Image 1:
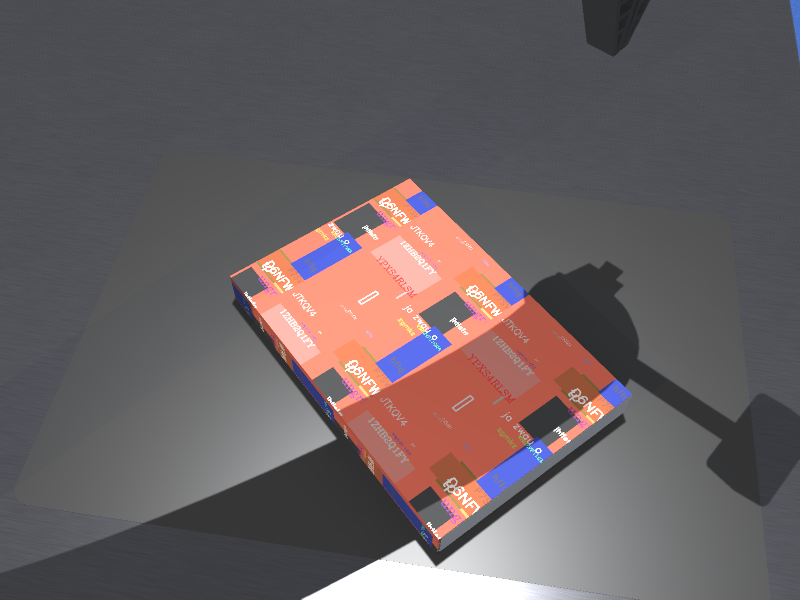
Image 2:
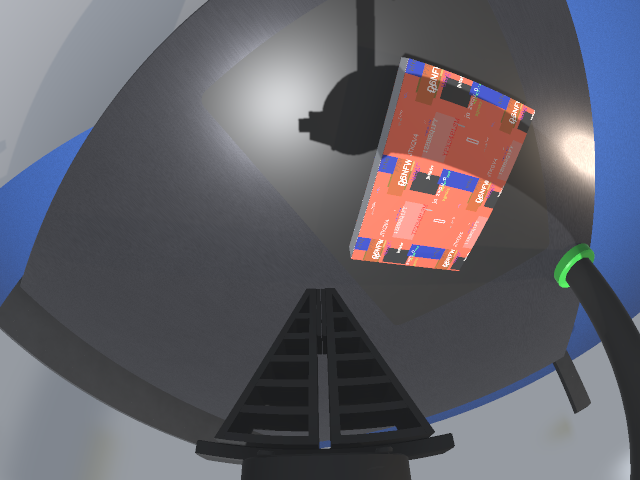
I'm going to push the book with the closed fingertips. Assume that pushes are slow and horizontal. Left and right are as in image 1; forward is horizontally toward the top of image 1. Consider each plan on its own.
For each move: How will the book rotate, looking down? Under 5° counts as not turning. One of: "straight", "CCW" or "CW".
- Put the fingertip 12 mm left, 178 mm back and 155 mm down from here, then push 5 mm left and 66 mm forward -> CCW
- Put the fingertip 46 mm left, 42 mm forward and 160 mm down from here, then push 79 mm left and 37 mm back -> CCW
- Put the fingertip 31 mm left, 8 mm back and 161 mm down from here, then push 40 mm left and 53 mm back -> straight
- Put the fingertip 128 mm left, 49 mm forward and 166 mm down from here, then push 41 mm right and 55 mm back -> CW
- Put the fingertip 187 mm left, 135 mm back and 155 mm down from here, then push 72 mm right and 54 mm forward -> CW
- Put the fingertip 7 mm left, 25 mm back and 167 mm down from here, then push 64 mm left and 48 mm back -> straight
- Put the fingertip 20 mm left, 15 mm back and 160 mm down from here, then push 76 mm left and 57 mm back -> CCW
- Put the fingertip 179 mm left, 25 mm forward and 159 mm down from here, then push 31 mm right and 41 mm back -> straight
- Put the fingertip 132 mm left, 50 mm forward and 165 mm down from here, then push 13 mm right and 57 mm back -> straight
